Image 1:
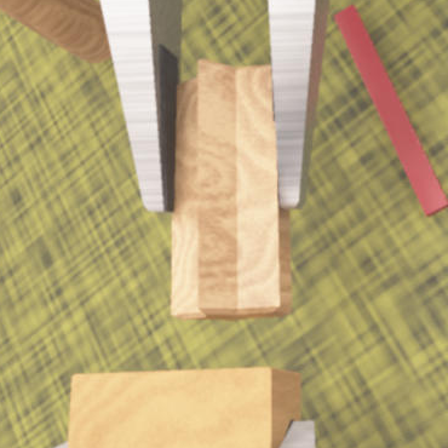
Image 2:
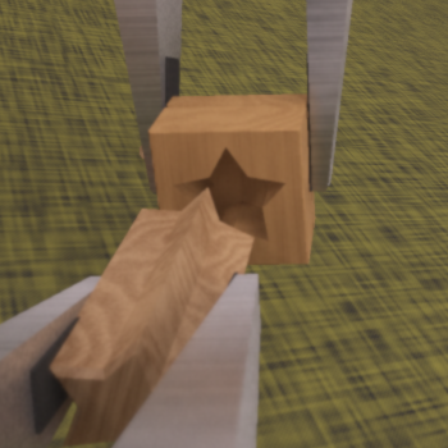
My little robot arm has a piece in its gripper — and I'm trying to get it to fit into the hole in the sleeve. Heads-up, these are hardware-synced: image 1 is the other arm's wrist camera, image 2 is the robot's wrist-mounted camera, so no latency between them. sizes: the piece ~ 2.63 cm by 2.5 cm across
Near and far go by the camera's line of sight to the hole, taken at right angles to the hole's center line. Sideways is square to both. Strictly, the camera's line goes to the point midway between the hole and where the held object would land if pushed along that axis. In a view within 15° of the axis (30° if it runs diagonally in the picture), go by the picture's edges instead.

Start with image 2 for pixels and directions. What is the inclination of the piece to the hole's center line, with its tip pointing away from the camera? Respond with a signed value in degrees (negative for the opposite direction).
2
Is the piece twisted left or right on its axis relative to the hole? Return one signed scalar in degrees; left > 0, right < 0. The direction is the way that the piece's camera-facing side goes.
-18
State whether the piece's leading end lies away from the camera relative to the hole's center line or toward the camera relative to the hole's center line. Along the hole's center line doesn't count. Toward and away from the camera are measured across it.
away
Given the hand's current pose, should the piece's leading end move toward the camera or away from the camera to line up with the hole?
toward
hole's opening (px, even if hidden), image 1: (200, 373)
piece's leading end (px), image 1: (234, 317)
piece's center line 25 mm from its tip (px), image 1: (234, 205)
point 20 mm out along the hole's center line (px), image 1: (203, 279)
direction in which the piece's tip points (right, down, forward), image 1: [0.05, 0.98, -0.18]
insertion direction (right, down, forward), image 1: [0.04, 0.98, -0.21]
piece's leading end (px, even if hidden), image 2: (195, 236)
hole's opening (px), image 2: (230, 200)
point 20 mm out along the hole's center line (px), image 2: (214, 245)
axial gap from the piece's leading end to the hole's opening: 12 mm
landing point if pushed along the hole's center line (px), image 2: (206, 210)
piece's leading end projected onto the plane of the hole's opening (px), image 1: (234, 372)
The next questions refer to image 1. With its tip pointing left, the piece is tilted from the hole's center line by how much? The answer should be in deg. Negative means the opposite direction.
-1
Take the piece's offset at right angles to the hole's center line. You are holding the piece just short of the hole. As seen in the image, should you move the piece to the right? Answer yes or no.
No
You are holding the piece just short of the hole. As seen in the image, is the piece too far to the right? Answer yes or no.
Yes
